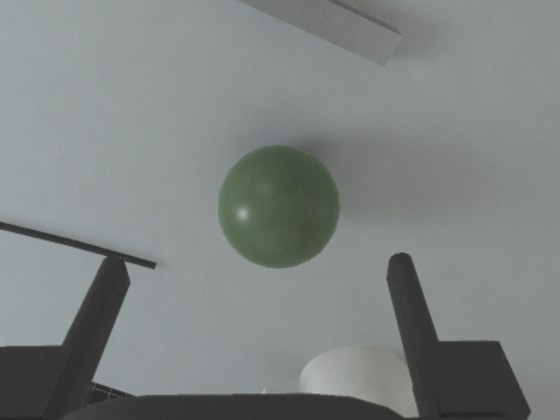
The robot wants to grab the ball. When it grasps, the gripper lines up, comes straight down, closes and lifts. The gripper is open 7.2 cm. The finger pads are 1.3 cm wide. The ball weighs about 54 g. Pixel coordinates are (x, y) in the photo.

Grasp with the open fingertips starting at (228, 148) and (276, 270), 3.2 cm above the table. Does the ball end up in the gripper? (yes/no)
yes
